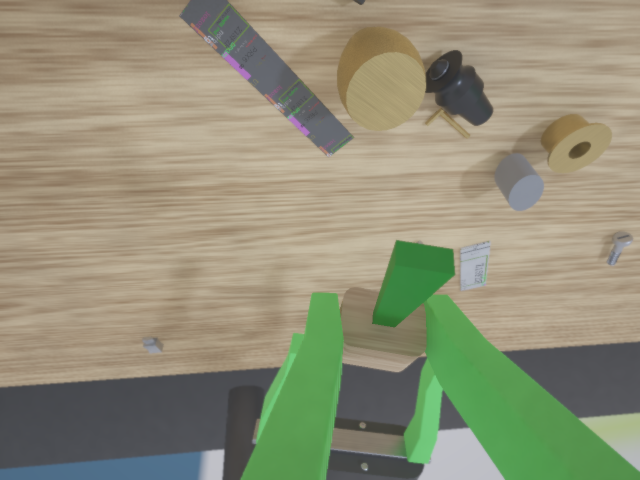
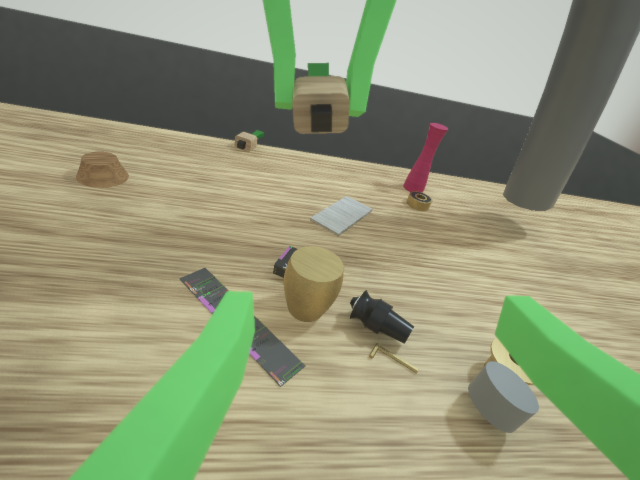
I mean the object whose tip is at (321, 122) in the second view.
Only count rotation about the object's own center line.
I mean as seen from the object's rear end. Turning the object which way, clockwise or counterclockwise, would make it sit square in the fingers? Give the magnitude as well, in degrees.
counterclockwise, 8°

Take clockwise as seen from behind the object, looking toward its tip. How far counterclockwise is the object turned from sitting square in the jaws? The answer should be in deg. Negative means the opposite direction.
-8

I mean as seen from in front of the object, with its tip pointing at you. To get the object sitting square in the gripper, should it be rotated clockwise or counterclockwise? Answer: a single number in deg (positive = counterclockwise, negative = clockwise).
-8

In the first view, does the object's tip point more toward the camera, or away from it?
away

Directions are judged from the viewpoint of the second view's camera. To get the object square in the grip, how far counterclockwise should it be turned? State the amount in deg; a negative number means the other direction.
-8
